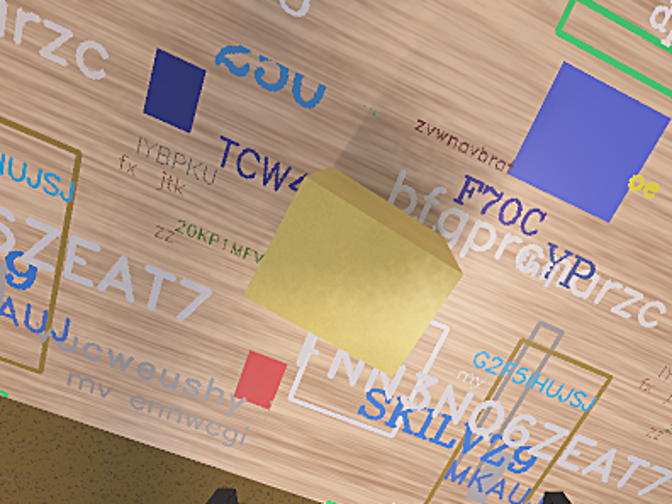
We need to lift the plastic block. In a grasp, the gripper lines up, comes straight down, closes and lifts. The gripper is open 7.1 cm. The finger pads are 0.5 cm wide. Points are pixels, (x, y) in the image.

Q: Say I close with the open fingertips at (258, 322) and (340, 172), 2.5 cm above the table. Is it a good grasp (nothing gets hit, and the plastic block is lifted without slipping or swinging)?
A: Yes
